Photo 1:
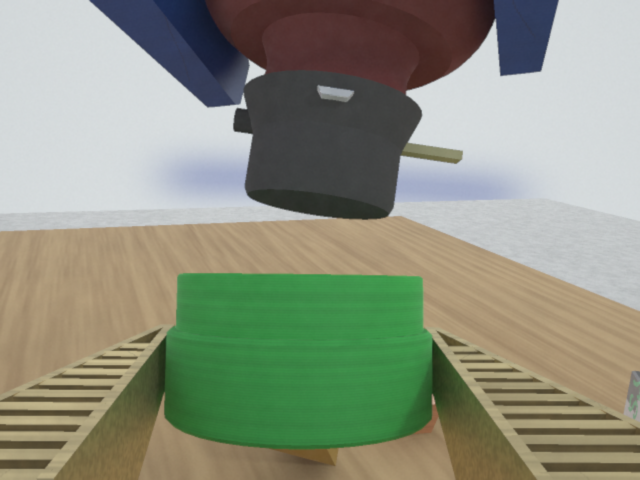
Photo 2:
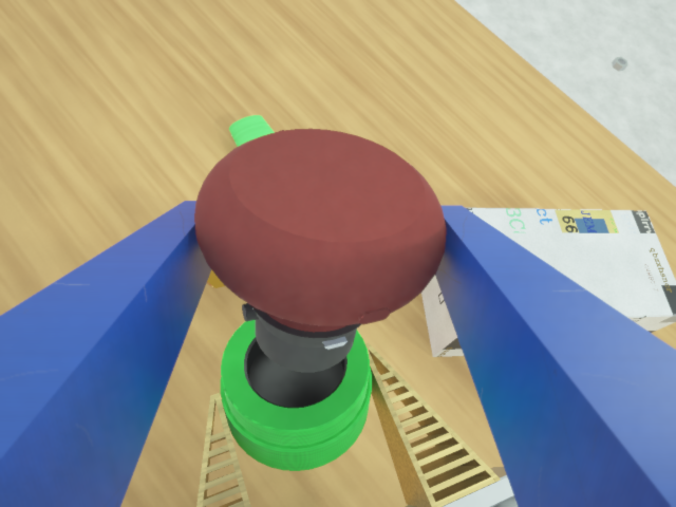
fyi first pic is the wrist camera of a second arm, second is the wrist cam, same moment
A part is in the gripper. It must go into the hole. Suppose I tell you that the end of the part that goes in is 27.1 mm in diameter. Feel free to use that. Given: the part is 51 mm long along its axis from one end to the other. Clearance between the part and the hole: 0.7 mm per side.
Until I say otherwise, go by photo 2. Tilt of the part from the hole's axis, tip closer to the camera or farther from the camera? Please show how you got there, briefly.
Tip at [304, 332]
50 mm back along its center line: [329, 180]
If it were straight, that would be at [301, 188]
The difference has a component of 9.8 px farther from the camera
At about 3.08 px/mm, that's 9.8 / 3.08 = 3.2 mm
Its tail end leans asin(3.2 / 50) = 4° that way, so its tip points closer to the camera
=> closer
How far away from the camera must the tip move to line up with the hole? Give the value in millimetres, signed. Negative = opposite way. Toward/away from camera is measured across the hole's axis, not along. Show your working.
Photo 2: tip at [304, 332], hole at [295, 360]
Photo 1: tip at [317, 205], hole at [300, 275]
Let g be the gap along the axis, d the offset away from photo 2's camera, and s the offset to the right in photo 2
s ≈ 2.8 mm
In photo 2 it looks 7.2 mm out along the axis: 0.53 g + 0.85 d - 0.01 s = 7.2
In photo 1 it looks 12.5 mm out along the axis: 1.0 g - 0.01 d = 12.5
Solving: g = 12.5 mm, d = 0.7 mm
=> -0.7
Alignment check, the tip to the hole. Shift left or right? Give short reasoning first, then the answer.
Tip at [304, 332], hole at [295, 360]
Gap along the axis ≈ 12.5 mm
Pushed straight in, it lands at [305, 357]
Its miss has a component of 9.6 px right
Scale that way ≈ 3.45 px/mm
Offset = 9.6 / 3.45 = 2.8 mm
=> left
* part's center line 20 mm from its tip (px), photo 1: [333, 99]
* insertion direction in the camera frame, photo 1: [-0.01, 1.00, -0.08]
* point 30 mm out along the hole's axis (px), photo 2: [292, 294]
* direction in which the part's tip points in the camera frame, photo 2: [-0.15, 0.73, 0.67]
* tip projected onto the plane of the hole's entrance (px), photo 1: [316, 275]
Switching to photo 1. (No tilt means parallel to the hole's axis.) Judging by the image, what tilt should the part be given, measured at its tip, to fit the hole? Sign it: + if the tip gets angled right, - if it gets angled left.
8°
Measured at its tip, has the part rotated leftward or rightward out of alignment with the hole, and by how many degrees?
Leftward, 8°
